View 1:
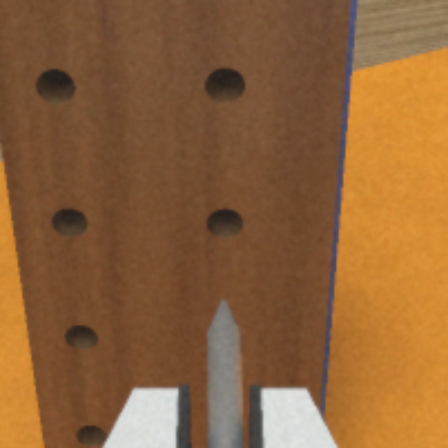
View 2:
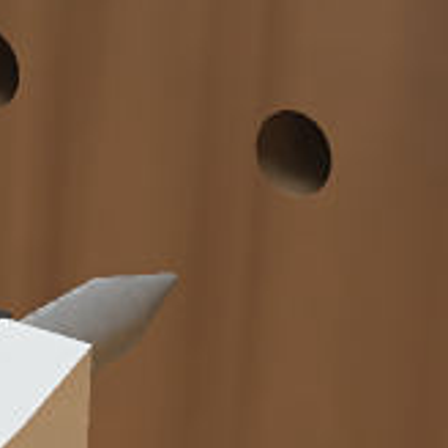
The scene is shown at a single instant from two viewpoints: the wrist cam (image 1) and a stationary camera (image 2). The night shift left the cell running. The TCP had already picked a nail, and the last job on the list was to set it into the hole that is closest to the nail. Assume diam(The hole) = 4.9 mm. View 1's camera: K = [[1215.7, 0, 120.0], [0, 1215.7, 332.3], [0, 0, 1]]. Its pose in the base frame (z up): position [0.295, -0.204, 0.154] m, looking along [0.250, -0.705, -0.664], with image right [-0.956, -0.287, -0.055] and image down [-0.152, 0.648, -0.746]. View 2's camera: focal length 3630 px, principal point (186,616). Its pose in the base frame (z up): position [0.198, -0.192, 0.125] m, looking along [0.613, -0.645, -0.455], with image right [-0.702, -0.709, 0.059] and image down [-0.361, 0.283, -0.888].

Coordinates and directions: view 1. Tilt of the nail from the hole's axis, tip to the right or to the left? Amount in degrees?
2° left
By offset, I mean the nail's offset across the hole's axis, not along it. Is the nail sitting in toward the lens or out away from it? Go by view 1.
out
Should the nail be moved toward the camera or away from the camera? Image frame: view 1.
toward the camera
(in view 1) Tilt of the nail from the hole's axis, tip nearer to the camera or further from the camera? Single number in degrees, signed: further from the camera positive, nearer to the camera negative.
-1
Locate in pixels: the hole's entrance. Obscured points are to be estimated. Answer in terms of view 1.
(224,223)
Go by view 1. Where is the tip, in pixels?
(223,301)
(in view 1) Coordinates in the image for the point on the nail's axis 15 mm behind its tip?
(224,384)
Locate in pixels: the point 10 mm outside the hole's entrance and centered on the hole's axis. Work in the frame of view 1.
(223,270)
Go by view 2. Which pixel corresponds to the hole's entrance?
(293,154)
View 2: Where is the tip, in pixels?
(172,279)
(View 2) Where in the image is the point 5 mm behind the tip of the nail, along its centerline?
(122,308)
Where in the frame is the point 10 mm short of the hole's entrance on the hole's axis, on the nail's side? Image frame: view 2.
(194,202)
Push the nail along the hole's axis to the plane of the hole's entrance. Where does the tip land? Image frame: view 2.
(289,219)
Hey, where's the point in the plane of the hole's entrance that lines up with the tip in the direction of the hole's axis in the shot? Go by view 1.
(225,246)
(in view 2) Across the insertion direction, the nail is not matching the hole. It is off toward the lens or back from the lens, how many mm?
Back from the lens, 2.2 mm.
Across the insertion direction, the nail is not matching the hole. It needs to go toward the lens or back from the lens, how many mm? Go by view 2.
Toward the lens, 2.2 mm.
